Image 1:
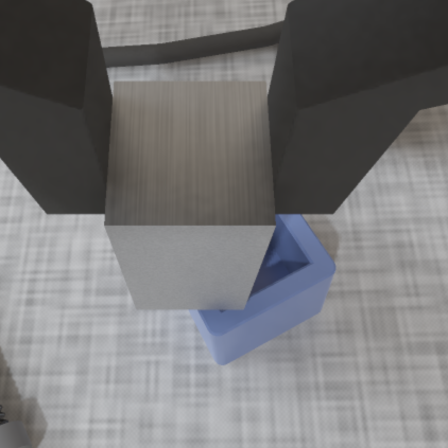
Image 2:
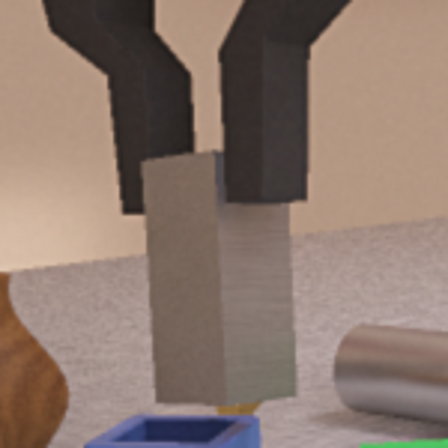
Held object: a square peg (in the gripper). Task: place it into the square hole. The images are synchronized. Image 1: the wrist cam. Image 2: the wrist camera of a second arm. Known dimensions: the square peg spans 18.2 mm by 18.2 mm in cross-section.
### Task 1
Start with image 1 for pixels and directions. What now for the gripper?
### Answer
Swing the square peg's back end 4° left and 5° away from the camera, pivoting on its lower end. Turn it 27° counterclockwise, as seen from its back end. Move the square peg 9.6 mm right and 3.9 mm away from the camera. Then guide it straight in.
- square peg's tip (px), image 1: (190, 257)
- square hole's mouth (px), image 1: (241, 243)
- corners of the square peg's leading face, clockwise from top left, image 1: (140, 209), (239, 209), (243, 309), (136, 309)
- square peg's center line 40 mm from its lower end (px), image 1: (190, 160)
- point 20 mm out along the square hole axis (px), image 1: (240, 195)
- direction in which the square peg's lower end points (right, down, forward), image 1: [0.00, 0.46, 0.89]
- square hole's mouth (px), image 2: (174, 429)
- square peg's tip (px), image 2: (226, 400)
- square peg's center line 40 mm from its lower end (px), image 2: (215, 176)
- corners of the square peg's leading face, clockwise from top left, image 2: (155, 403), (226, 394), (297, 396), (227, 406)
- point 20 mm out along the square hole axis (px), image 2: (167, 322)
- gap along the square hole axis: 5.7 mm
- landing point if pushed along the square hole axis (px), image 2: (228, 430)
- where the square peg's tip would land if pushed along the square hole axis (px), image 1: (192, 268)
